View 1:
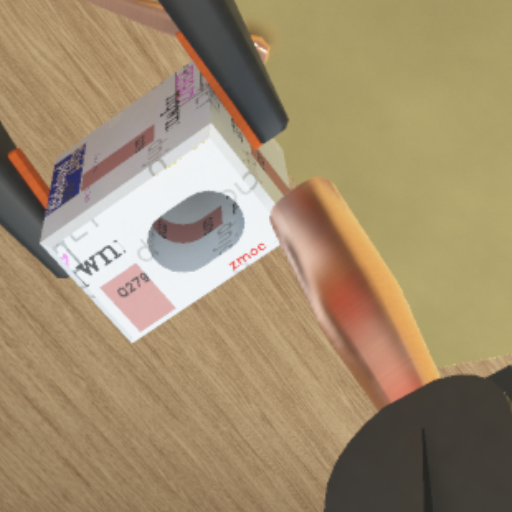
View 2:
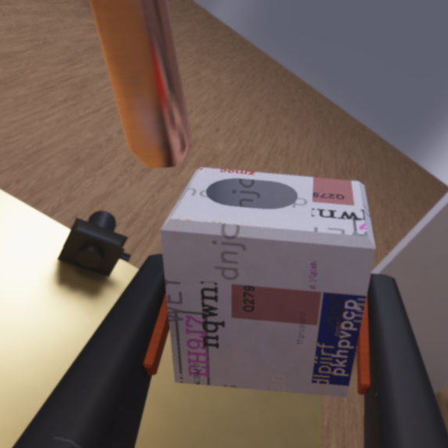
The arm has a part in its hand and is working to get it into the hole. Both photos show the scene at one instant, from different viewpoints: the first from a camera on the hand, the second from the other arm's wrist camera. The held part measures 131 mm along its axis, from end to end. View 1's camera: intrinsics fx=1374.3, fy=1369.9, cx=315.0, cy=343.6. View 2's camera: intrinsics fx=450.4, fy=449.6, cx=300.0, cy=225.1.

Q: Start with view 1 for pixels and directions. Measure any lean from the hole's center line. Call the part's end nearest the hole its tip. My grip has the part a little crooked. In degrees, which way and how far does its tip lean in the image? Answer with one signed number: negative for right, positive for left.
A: 7°

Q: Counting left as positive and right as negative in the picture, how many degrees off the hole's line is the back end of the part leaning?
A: -7°

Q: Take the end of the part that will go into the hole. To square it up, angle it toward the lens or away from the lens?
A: Toward the lens

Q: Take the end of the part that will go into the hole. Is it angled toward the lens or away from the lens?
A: Away from the lens

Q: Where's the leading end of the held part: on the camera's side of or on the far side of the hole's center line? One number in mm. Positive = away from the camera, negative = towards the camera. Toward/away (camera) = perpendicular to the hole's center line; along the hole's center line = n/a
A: -5.3

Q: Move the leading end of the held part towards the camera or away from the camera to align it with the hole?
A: away
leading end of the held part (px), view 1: (299, 199)
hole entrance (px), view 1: (195, 232)
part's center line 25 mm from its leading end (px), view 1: (329, 253)
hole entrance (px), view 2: (252, 192)
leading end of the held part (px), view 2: (164, 163)
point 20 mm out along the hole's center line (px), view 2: (254, 89)
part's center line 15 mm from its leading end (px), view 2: (147, 87)
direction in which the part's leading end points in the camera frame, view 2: [0.06, 0.86, 0.50]
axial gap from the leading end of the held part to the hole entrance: 2.5 mm
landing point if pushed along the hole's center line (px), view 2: (165, 174)
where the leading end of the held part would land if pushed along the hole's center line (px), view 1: (297, 193)

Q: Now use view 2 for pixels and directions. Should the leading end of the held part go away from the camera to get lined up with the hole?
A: no

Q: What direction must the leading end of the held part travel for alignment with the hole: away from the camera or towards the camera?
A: towards
